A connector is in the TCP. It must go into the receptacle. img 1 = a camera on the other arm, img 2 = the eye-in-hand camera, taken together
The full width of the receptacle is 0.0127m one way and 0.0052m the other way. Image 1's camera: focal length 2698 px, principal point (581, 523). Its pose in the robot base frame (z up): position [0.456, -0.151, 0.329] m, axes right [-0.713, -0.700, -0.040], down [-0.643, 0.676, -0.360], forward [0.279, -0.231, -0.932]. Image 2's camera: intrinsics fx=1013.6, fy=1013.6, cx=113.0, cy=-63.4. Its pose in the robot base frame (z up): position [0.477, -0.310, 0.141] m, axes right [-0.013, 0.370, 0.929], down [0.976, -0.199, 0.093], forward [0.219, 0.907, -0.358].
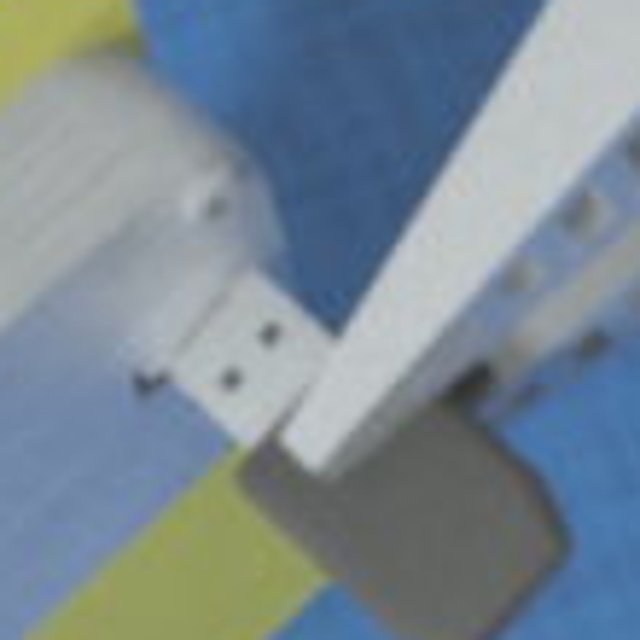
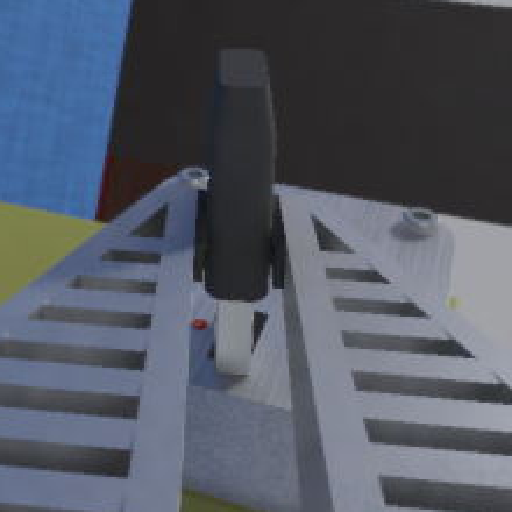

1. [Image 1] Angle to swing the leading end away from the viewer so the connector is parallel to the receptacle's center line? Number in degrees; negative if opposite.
0

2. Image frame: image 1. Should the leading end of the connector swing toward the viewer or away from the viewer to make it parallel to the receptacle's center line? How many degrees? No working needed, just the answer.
0 deg

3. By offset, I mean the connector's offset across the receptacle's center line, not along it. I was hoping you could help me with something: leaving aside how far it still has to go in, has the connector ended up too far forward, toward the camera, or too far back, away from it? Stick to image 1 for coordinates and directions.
back

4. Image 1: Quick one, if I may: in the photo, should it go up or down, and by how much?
Down, 2.9 mm

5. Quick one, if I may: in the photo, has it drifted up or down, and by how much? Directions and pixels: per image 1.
Up, 2.9 mm

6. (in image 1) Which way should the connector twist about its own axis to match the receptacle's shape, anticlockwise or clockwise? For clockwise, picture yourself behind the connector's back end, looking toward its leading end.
Clockwise

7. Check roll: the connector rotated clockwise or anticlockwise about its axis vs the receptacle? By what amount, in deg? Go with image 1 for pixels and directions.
16 deg anticlockwise
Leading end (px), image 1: (216, 322)
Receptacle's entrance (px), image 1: (190, 342)
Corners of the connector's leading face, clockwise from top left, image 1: (252, 265), (269, 278), (180, 378), (162, 367)
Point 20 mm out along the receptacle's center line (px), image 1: (345, 487)
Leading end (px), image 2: (232, 346)
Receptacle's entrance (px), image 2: (239, 335)
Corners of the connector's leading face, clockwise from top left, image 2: (215, 318), (248, 320), (250, 377), (214, 374)
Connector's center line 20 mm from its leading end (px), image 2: (237, 204)
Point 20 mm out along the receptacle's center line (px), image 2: (245, 196)
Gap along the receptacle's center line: 0.2 mm
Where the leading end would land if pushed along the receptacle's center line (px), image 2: (232, 347)
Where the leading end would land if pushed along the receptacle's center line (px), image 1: (214, 321)
